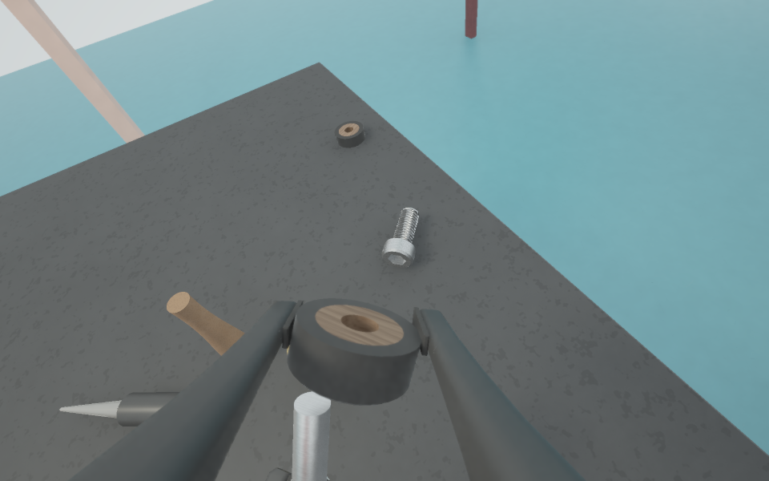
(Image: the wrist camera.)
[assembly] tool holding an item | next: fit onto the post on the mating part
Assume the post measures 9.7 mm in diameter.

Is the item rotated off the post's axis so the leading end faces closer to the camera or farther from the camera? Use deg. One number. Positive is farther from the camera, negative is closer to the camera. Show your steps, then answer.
Leading end at (349, 367)
10 mm back along its center line: (358, 331)
If it were straight, that would be at (351, 331)
The difference has a component of 0.9 px farther from the camera
At about 1.91 px/mm, that's 0.9 / 1.91 = 0.5 mm
Its tail end leans asin(0.5 / 10) = 3° that way, so its leading end points closer to the camera
Answer: -3

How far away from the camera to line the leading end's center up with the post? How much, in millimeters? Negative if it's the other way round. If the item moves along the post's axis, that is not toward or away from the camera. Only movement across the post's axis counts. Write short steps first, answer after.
Leading end at (349, 367), post at (312, 403)
Gap along the axis ≈ 11.8 mm
Pushed straight on, it lands at (346, 406)
Its miss has a component of 3.5 px closer to the camera
Scale that way ≈ 2.57 px/mm
Offset = 3.5 / 2.57 = 1.4 mm
Answer: 1.4

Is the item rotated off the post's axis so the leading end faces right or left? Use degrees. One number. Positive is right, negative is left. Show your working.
Leading end at (349, 367)
10 mm back along its center line: (358, 331)
If it were straight, that would be at (351, 331)
The difference has a component of 6.3 px right
At about 3.96 px/mm, that's 6.3 / 3.96 = 1.6 mm
Its tail end leans asin(1.6 / 10) = 9° that way, so its leading end points left
Answer: -9

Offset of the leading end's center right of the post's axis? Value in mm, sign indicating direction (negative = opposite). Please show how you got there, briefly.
Leading end at (349, 367), post at (312, 403)
Gap along the axis ≈ 11.8 mm
Pushed straight on, it lands at (346, 406)
Its miss has a component of 34.4 px right
Scale that way ≈ 3.8 px/mm
Offset = 34.4 / 3.8 = 9.1 mm
Answer: 9.1

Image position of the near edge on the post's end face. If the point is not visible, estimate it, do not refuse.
(311, 416)

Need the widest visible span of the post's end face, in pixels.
37 px

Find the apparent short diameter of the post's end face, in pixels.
24 px

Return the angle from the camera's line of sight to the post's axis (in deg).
52 degrees

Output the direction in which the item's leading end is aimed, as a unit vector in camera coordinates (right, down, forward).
[-0.23, 0.96, 0.15]
